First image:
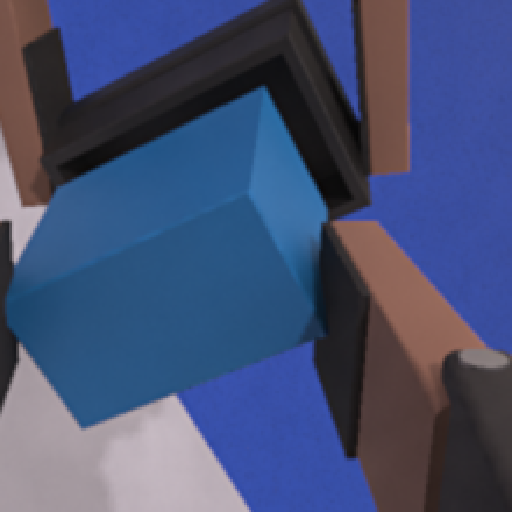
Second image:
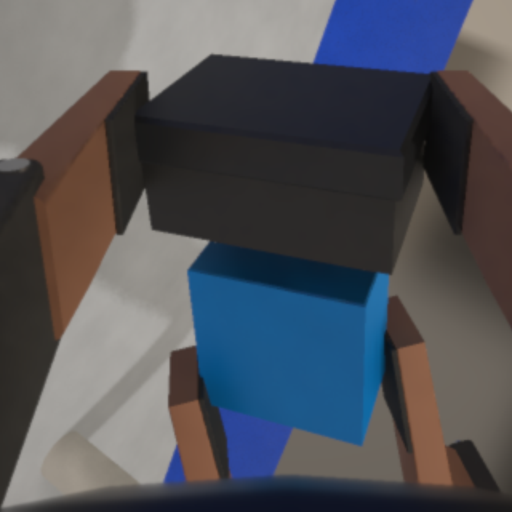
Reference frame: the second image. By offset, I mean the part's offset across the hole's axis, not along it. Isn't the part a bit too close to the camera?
Yes
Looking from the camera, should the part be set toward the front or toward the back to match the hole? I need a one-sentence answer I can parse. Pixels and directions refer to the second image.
It should be set toward the back.
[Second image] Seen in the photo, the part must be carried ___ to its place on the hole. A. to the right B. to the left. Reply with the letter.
A
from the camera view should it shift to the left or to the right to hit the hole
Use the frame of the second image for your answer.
to the right
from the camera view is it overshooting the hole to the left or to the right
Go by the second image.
to the left
